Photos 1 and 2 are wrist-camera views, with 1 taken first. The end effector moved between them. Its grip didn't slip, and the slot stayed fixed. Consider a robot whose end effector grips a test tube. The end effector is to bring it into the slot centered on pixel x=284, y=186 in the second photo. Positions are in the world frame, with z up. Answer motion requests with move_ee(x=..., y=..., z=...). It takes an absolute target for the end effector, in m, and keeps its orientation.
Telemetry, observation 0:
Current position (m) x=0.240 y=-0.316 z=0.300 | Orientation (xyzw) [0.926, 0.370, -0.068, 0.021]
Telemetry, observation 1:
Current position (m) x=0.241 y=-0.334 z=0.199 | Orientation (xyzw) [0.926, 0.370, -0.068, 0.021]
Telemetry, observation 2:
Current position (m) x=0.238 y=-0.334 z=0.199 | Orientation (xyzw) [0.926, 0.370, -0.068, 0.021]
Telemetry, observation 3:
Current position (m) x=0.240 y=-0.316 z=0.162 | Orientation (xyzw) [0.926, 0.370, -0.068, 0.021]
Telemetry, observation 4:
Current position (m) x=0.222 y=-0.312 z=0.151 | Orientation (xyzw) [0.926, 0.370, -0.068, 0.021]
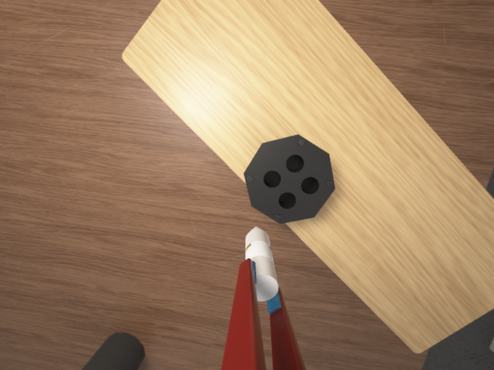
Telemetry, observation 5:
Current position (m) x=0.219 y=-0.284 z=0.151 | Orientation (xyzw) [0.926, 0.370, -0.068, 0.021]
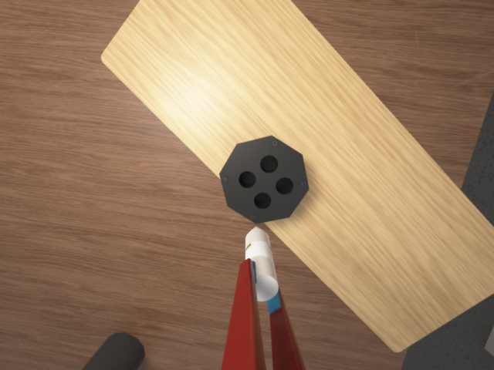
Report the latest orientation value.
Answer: [0.926, 0.370, -0.068, 0.021]
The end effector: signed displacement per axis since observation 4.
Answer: x=-0.003 y=0.028 z=0.000
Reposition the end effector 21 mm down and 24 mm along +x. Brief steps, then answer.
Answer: Now at x=0.219 y=-0.284 z=0.151
Move by x=0.024 y=0.000 z=-0.021
x: 0.219 + 0.024 = 0.243
y: -0.284 + 0.000 = -0.284
z: 0.151 - 0.021 = 0.130
Answer: move_ee(x=0.243, y=-0.284, z=0.130)
